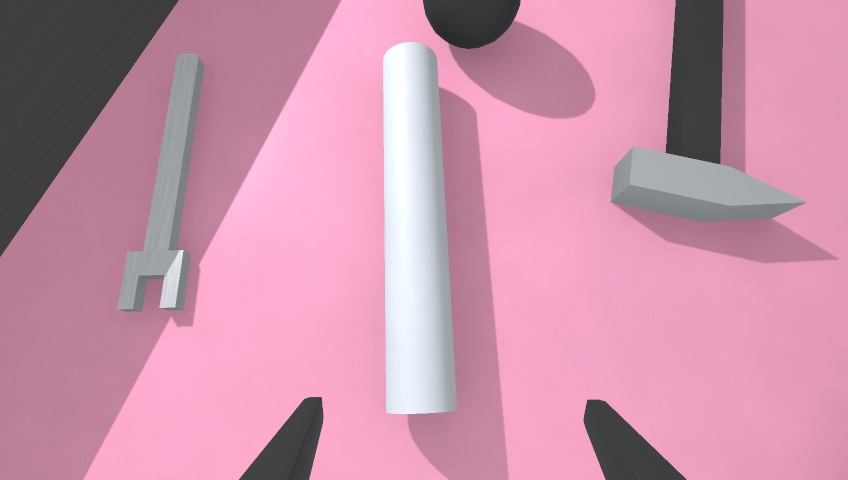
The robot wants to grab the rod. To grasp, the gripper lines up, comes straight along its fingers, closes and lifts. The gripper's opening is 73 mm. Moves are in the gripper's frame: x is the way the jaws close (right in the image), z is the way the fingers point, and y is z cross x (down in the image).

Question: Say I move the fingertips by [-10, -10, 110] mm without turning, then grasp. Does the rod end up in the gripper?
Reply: No.

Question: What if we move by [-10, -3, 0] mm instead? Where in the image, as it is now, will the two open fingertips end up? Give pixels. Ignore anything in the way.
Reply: [287, 398] and [552, 400]
